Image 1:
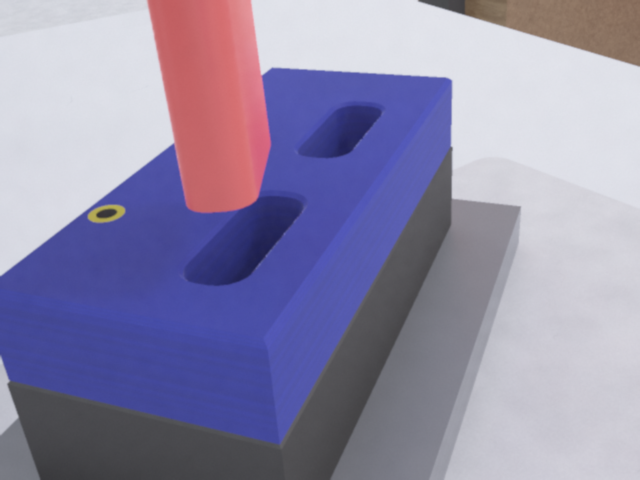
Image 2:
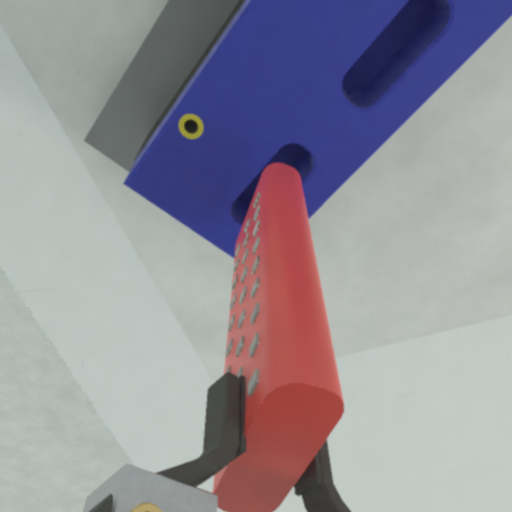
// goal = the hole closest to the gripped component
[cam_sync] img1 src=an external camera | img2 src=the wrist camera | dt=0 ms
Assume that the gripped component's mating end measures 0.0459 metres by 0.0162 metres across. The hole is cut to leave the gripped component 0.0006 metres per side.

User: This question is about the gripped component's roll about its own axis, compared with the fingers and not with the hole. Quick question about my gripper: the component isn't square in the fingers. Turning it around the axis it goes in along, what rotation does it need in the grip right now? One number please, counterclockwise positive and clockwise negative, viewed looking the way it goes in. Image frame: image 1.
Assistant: -19°

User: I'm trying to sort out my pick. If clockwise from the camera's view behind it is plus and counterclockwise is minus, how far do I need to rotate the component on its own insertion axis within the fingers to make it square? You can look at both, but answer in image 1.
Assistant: 19°

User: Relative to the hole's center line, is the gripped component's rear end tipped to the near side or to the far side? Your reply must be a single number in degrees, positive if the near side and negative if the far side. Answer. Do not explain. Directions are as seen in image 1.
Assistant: -3

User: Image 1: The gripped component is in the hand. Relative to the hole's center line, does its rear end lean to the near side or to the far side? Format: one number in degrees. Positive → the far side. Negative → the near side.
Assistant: 3

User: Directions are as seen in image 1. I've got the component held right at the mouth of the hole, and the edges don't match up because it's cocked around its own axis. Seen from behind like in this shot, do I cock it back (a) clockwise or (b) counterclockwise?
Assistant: a

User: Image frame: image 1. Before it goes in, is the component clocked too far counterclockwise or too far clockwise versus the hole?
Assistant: counterclockwise

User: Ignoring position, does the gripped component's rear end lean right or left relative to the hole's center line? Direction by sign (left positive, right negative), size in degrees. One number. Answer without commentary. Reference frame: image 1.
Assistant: 1

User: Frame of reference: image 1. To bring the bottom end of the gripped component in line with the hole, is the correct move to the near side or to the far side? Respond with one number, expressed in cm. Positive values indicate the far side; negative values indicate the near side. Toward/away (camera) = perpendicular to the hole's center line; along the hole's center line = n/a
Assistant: 0.3

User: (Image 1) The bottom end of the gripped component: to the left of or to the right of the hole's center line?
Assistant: Left

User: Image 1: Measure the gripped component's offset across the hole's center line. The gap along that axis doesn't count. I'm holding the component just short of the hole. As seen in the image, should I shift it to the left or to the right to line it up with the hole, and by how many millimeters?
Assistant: To the right, 2 mm
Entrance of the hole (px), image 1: (246, 233)
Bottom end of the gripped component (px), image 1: (231, 171)
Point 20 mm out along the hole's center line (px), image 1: (237, 162)
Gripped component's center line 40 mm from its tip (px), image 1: (204, 4)
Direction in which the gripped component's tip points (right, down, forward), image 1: [0.10, 0.88, 0.46]
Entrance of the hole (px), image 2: (270, 189)
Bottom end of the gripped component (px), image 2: (266, 214)
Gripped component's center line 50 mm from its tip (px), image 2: (268, 277)
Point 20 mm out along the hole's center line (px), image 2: (272, 209)
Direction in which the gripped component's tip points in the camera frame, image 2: [-0.02, -0.58, 0.81]
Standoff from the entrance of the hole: 1.9 cm
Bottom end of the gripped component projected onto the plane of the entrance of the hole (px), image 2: (265, 194)
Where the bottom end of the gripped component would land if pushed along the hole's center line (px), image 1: (241, 239)
